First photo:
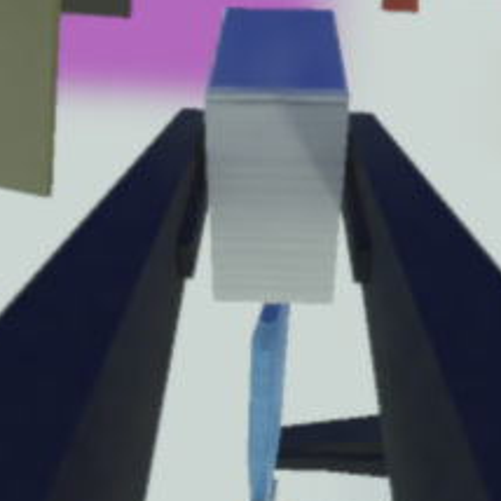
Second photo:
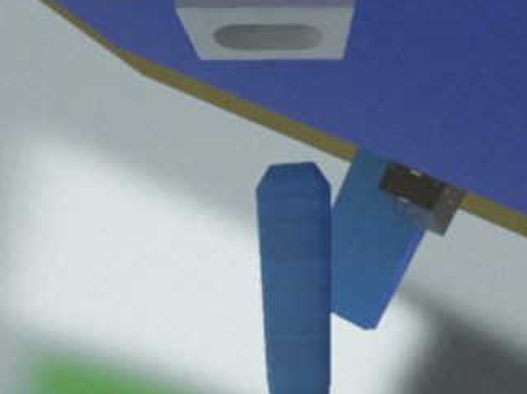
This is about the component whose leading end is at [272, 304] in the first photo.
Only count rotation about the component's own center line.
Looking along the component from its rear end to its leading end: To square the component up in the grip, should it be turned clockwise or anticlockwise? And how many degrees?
14° clockwise

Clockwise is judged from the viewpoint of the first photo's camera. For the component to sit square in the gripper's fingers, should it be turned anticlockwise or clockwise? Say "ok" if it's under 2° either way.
anticlockwise

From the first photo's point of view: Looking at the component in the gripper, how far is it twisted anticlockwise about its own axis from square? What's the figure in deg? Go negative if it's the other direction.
-14

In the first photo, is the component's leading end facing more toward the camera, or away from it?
toward

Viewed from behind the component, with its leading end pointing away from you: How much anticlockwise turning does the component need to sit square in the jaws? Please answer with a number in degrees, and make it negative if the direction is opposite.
-14
